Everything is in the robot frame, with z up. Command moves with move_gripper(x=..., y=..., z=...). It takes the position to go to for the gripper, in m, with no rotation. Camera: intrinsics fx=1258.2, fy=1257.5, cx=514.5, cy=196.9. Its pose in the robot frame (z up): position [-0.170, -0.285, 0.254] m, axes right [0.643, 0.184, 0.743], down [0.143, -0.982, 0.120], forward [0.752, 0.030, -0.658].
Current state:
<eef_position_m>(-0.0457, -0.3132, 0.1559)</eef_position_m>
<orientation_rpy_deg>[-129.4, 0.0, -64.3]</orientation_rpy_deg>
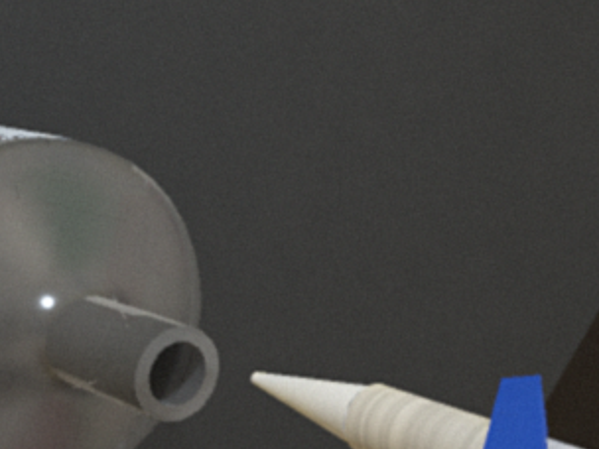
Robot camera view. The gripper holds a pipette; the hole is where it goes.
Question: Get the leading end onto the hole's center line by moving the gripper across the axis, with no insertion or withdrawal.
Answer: move_gripper(x=-0.0543, y=-0.3145, z=0.1559)
